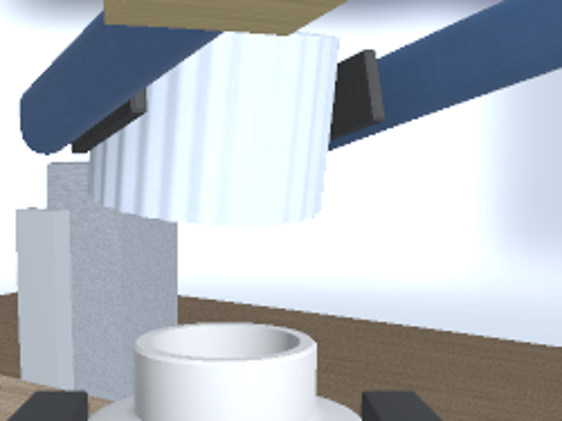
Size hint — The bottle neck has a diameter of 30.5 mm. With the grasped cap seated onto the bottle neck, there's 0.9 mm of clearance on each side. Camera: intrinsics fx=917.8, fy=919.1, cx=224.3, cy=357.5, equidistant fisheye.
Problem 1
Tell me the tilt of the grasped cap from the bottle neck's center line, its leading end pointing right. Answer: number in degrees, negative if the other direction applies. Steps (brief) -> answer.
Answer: Leading end at x=204, y=198
20 mm back along its center line: x=214, y=75
If it were straight, that would be at x=204, y=74
The difference has a component of 10.5 px right
At about 6.31 px/mm, that's 10.5 / 6.31 = 1.7 mm
Its back end leans asin(1.7 / 20) = 5° that way, so its leading end points left
So: -5
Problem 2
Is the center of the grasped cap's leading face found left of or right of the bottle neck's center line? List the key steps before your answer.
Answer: Leading end at x=204, y=198, bottle neck at x=224, y=340
Gap along the axis ≈ 23.3 mm
Pushed straight on, it lands at x=205, y=339
Its miss has a component of 19.6 px left
Scale that way ≈ 6.04 px/mm
Offset = 19.6 / 6.04 = 3.2 mm
So: Left
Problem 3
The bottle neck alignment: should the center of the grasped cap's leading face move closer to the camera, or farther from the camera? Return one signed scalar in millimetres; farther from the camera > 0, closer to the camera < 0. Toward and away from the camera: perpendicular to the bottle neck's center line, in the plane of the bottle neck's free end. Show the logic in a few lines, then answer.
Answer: Leading end at x=204, y=198, bottle neck at x=224, y=340
Gap along the axis ≈ 23.3 mm
Pushed straight on, it lands at x=205, y=339
Its miss has a component of 1.3 px farther from the camera
Scale that way ≈ 1.31 px/mm
Offset = 1.3 / 1.31 = 1.0 mm
So: -1.0
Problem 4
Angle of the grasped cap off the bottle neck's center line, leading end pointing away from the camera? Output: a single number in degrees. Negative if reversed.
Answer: 8
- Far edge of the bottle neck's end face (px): x=223, y=322
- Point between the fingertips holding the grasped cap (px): x=188, y=120
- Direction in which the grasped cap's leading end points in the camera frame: [-0.09, 0.93, 0.37]
